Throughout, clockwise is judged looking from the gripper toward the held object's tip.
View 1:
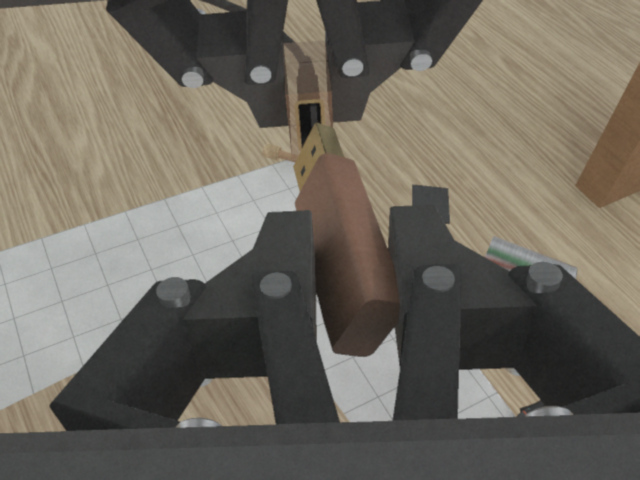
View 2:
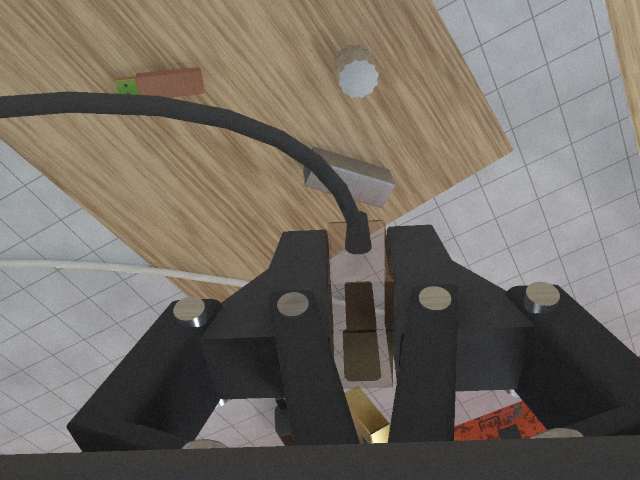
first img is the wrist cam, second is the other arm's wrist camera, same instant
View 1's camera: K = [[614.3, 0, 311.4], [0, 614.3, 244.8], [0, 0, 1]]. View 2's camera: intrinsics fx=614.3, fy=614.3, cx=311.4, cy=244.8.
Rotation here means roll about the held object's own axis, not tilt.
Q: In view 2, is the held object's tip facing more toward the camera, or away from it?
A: toward
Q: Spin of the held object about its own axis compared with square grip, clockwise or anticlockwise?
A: clockwise
